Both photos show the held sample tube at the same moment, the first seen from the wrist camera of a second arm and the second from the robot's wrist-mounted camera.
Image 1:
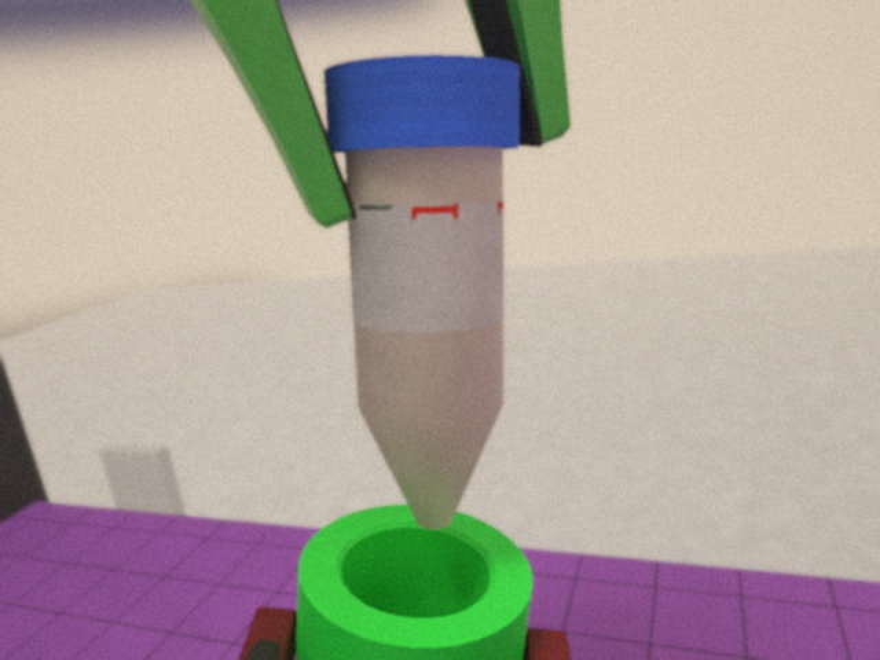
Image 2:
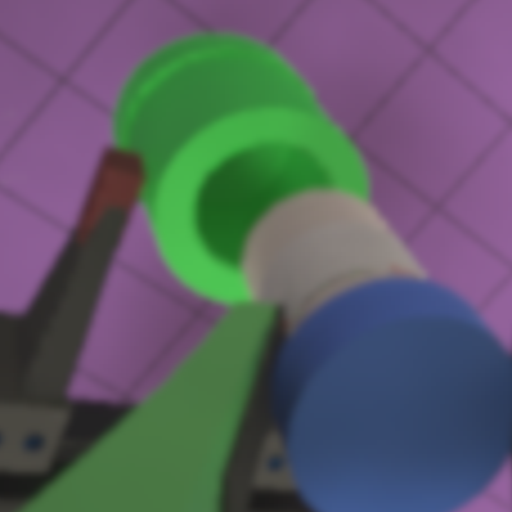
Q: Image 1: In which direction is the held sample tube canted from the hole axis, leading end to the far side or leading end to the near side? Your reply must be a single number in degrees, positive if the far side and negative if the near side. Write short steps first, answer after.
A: If it were straight, the held sample tube would be seen about 59° from end-on
It's seen about 62° from end-on
Its back end leans 62 - 59 = 3° to the far side, so its leading end points to the near side
Answer: -3
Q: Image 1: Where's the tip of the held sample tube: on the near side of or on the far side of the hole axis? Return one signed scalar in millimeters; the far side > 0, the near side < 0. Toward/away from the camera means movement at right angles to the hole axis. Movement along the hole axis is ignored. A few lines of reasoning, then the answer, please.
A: Image 1: leading end at [434, 520], hole at [416, 564]
Image 2: leading end at [294, 215], hole at [266, 210]
Let g be the gap along the axis, d the offset away from image 1's camera, and s the offset to the right in image 1
s ≈ 2.6 mm
In image 1 it looks 7.9 mm out along the axis: 0.82 g + 0.57 d - 0.01 s = 7.9
In image 2 it looks 3.5 mm out along the axis: 0.47 g - 0.58 d + 0.66 s = 3.5
Solving: g = 7.6 mm, d = 3.0 mm
Answer: 3.0
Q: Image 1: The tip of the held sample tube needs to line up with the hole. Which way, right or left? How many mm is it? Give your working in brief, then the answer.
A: Leading end at [434, 520], hole at [416, 564]
Gap along the axis ≈ 7.5 mm
Pushed straight in, it lands at [431, 556]
Its miss has a component of 13.9 px right
Scale that way ≈ 5.37 px/mm
Offset = 13.9 / 5.37 = 2.6 mm
Answer: left, 2.6 mm
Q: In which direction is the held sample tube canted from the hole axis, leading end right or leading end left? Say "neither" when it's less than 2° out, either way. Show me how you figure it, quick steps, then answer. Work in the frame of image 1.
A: Leading end at [434, 520]
50 mm back along its center line: [426, 251]
If it were straight, that would be at [458, 253]
The difference has a component of 31.6 px left
At about 5.97 px/mm, that's 31.6 / 5.97 = 5.3 mm
Its back end leans asin(5.3 / 50) = 6° that way, so its leading end points right
Answer: right
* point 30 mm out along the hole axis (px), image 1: [429, 413]
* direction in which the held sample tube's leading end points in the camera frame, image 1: [0.02, 0.97, 0.22]
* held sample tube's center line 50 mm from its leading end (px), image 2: [357, 328]
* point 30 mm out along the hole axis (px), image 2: [309, 279]
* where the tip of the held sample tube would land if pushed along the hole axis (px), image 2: [284, 199]
